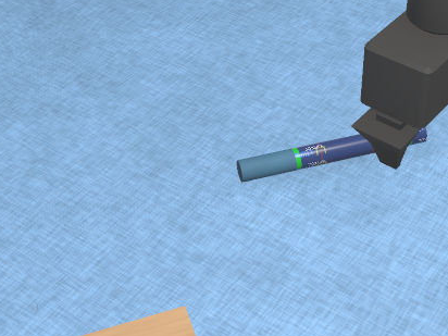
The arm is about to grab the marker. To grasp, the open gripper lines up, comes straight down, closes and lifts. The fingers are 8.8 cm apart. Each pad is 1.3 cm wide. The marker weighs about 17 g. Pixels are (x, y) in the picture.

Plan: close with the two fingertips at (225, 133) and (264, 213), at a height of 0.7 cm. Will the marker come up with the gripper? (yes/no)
yes
